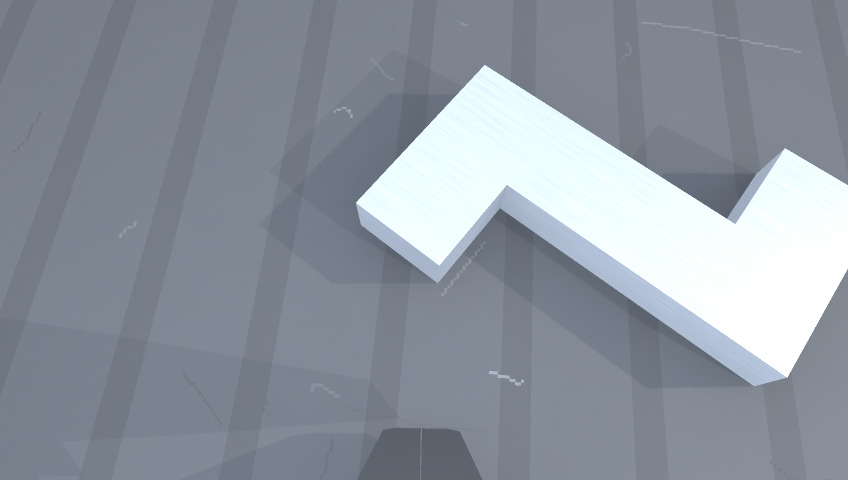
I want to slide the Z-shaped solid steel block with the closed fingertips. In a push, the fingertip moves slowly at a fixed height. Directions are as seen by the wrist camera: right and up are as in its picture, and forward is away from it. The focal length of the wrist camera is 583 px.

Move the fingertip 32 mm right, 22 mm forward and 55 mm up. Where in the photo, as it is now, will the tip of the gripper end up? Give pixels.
[574, 138]

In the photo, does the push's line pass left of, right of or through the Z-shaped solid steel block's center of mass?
Left of it

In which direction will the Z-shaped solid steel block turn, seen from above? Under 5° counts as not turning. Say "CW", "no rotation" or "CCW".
CW

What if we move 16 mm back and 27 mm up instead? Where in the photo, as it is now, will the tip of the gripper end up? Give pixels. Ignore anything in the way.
[420, 283]
